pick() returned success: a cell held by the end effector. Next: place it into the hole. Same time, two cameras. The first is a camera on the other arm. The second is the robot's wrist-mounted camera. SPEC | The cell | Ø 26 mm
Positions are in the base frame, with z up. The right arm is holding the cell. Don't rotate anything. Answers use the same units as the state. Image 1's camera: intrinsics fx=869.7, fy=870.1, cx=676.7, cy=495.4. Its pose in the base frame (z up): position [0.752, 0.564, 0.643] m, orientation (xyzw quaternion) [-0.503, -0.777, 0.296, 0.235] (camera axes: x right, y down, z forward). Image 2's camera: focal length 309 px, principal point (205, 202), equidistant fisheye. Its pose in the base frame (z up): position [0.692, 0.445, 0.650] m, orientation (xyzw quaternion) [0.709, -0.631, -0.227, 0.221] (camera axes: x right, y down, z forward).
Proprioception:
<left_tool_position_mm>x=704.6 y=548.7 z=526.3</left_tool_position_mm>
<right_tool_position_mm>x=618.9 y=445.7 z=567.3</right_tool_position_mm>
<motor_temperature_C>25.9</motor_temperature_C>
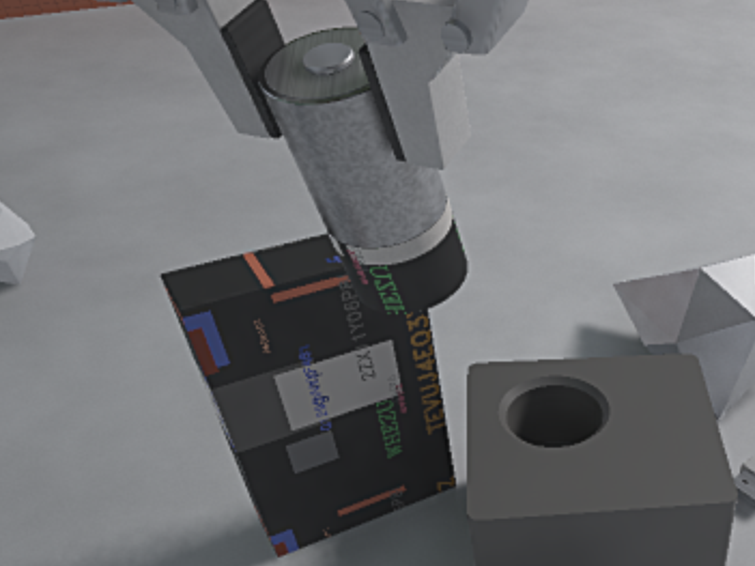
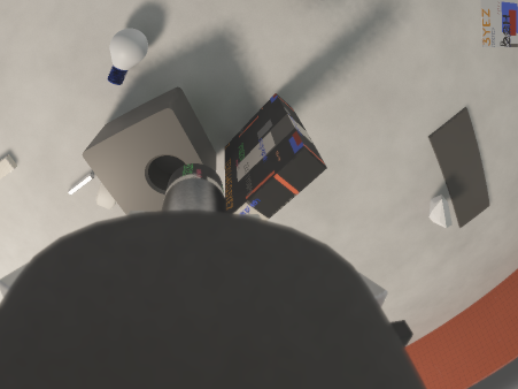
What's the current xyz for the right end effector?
x=618.9 y=445.7 z=567.3
